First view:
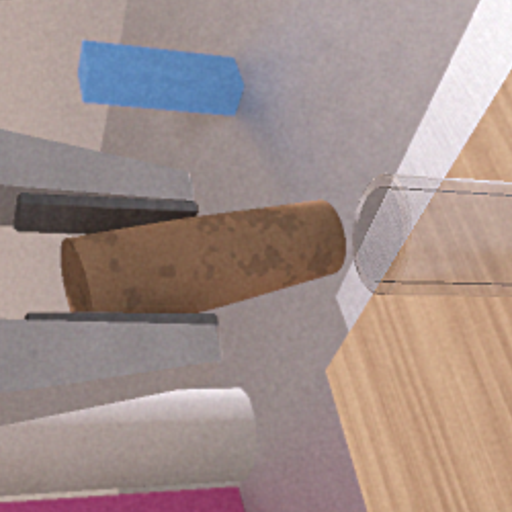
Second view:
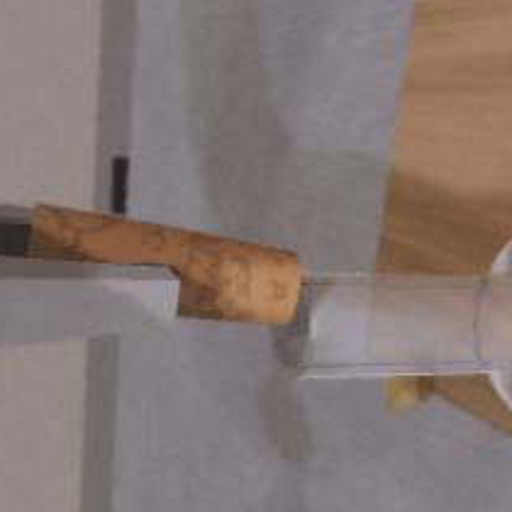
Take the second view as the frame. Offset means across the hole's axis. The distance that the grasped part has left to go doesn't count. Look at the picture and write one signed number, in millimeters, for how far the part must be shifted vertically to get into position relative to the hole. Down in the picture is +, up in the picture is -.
+5 mm
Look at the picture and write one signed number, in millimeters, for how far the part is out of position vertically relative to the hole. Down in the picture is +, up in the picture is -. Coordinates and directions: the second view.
-5 mm
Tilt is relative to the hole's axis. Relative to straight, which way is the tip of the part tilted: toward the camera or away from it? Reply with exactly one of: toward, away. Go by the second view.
toward
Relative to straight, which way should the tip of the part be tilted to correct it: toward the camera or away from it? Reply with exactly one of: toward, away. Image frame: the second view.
away
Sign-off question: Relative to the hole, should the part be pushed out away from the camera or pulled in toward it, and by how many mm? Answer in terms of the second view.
Out away from the camera, 7 mm
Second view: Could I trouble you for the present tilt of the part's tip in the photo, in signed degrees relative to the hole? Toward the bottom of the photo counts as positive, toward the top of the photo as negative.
+8°
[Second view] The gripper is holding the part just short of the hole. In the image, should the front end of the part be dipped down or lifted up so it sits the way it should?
up
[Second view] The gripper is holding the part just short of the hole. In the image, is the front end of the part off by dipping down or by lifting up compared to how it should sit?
down
